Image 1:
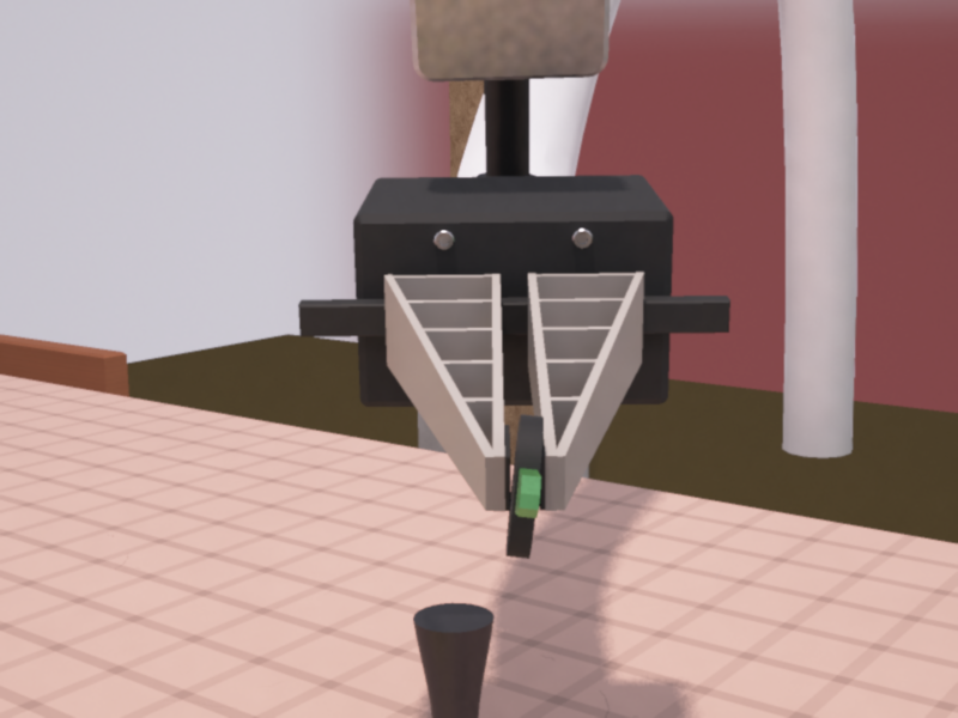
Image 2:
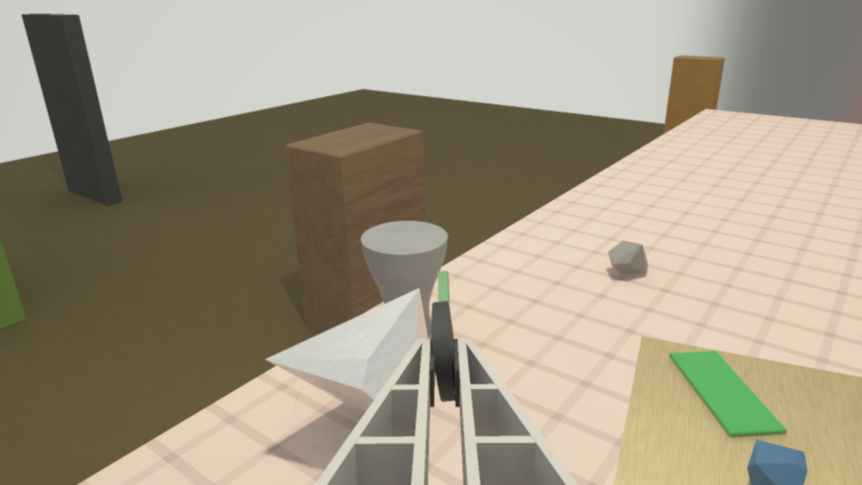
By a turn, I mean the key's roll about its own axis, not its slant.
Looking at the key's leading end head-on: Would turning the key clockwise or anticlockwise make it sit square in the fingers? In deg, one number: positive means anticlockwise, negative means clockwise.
+7
